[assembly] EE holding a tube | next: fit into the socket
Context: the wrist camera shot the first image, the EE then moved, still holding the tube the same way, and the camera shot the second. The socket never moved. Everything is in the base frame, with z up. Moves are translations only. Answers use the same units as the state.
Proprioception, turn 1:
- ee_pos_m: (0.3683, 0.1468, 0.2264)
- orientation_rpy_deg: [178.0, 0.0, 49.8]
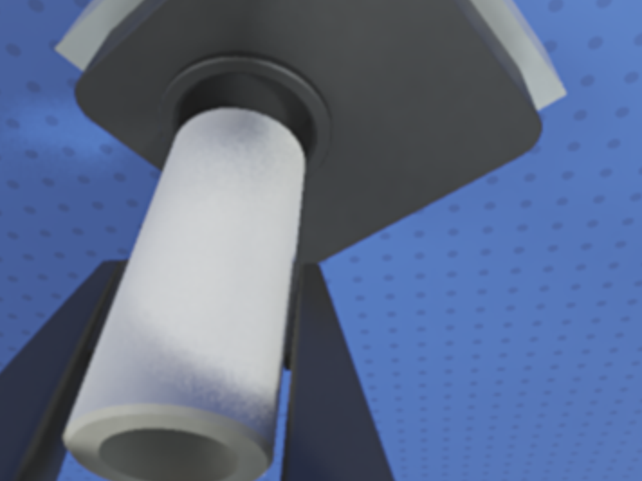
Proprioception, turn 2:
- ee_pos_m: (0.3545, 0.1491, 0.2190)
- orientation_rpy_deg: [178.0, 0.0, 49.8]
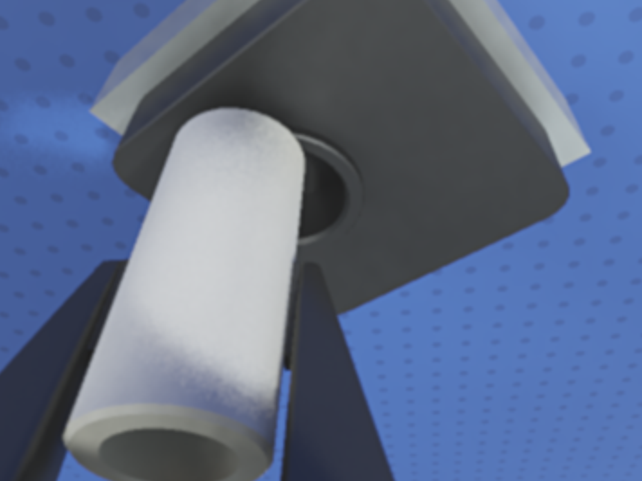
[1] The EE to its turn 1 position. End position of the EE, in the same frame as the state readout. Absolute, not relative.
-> (0.3683, 0.1468, 0.2264)
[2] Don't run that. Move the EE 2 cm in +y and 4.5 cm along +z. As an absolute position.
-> (0.3545, 0.1691, 0.2640)
